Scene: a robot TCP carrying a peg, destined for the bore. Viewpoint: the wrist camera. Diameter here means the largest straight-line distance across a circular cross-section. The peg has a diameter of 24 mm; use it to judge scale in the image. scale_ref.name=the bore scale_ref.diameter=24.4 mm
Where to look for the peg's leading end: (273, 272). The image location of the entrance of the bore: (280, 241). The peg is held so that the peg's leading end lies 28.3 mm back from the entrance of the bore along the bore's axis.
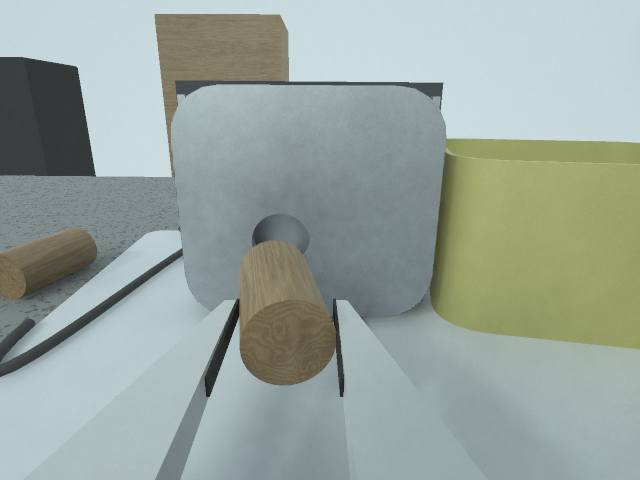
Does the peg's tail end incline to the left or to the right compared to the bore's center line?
right

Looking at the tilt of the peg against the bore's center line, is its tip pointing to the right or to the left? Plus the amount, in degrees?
left, 10°

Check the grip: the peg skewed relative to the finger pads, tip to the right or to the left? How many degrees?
left, 10°

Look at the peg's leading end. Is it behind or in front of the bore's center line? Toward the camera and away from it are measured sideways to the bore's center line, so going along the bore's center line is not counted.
behind

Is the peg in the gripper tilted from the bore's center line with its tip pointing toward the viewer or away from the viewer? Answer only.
away

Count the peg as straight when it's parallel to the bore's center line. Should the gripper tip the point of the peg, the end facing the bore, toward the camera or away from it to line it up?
Toward the camera
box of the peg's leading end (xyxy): [239, 240, 307, 303]
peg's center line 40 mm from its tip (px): (286, 330)
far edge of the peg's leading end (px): (266, 302)
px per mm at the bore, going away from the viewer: 2.3
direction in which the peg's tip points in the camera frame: [-0.19, -0.30, 0.93]
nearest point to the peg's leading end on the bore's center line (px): (274, 267)
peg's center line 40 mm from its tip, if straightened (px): (258, 332)
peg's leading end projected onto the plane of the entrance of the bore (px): (280, 246)
